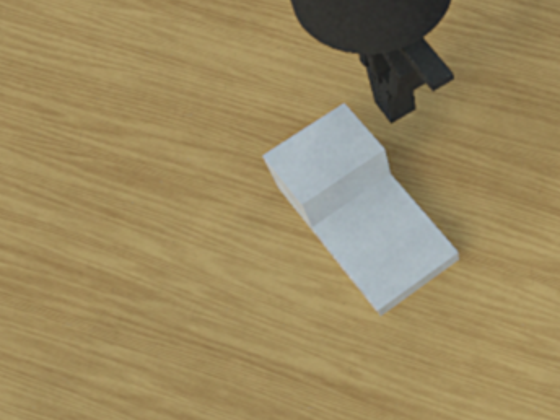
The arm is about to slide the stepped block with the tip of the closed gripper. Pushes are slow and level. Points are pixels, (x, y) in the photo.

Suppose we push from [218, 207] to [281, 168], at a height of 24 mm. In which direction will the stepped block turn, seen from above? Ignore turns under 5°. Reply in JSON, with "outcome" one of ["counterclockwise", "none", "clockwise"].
{"outcome": "clockwise"}
